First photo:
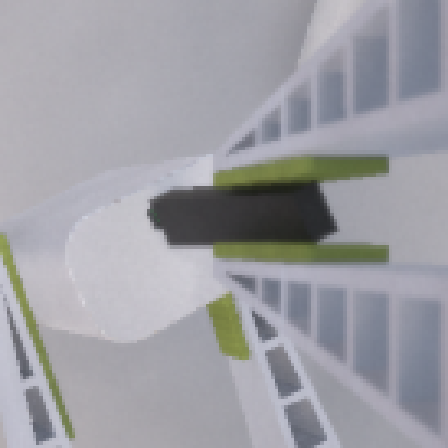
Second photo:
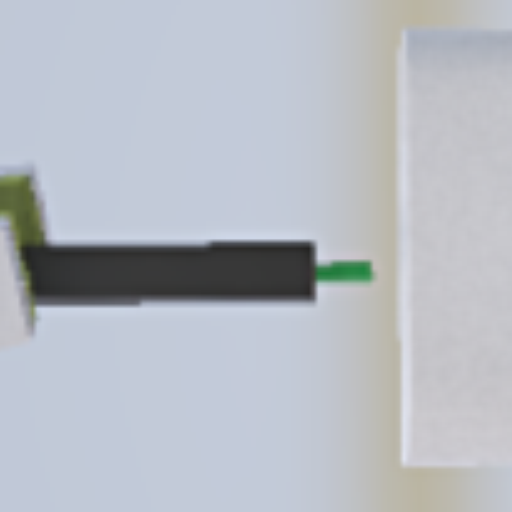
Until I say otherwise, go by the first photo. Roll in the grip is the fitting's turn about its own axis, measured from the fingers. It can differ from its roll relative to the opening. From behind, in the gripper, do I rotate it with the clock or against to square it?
with
